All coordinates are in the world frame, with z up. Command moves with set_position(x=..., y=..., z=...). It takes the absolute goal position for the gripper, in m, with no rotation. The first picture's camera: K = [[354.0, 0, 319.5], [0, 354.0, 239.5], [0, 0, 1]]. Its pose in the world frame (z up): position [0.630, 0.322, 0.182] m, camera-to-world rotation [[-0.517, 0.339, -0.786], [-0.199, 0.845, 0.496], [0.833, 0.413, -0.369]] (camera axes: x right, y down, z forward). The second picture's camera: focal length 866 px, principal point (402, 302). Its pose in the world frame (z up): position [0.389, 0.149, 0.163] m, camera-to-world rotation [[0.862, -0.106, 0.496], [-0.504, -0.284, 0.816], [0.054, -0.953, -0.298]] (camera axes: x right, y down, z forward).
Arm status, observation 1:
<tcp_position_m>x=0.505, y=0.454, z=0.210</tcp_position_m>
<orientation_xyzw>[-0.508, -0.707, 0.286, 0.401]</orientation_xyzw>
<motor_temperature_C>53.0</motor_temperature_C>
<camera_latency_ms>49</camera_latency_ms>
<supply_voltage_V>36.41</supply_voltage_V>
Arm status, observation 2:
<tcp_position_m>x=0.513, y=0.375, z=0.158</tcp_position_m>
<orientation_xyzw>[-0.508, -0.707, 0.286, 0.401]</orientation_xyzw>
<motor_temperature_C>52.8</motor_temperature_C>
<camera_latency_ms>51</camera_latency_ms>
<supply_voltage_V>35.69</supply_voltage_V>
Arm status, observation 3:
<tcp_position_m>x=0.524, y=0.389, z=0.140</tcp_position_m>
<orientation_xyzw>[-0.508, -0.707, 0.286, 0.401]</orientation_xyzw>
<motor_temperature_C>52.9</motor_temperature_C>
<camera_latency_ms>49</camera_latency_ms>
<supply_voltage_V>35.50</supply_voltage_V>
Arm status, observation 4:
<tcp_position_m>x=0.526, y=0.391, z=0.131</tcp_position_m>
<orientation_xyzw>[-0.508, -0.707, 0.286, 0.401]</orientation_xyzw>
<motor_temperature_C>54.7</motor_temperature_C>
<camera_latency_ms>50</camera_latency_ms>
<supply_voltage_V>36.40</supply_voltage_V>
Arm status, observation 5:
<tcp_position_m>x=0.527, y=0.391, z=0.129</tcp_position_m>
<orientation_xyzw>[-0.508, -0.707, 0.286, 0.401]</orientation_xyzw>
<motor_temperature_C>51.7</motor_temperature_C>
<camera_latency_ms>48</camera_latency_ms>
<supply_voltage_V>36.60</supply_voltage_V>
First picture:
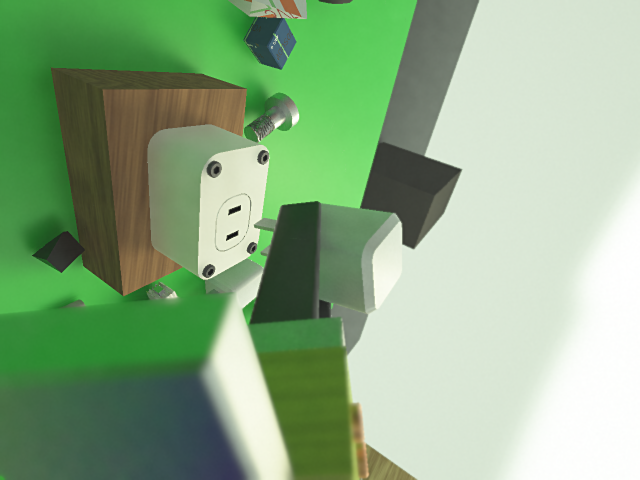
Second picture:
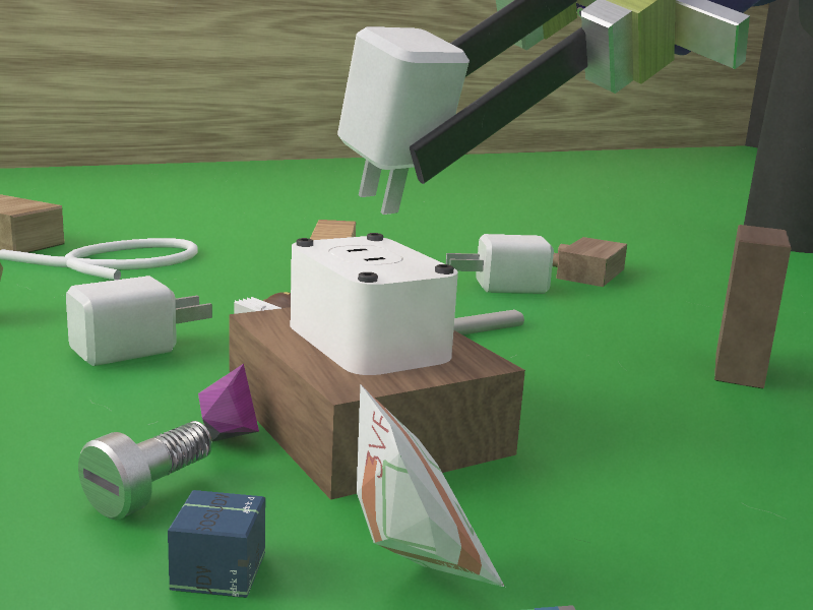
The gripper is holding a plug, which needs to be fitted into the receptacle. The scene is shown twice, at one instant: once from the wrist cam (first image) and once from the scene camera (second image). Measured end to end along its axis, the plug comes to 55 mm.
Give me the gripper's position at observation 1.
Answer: x=0.505, y=0.454, z=0.210
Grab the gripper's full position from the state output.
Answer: x=0.527, y=0.391, z=0.129
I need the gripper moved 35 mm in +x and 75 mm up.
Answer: set_position(x=0.562, y=0.391, z=0.204)
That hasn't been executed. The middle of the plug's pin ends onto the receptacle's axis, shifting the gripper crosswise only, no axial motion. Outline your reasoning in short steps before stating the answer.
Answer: Now at x=0.527, y=0.391, z=0.129
Move by x=-0.002, y=0.003, z=0.000
x: 0.527 - 0.002 = 0.525
y: 0.391 + 0.003 = 0.394
z: 0.129 + 0.000 = 0.129
Answer: set_position(x=0.525, y=0.394, z=0.129)
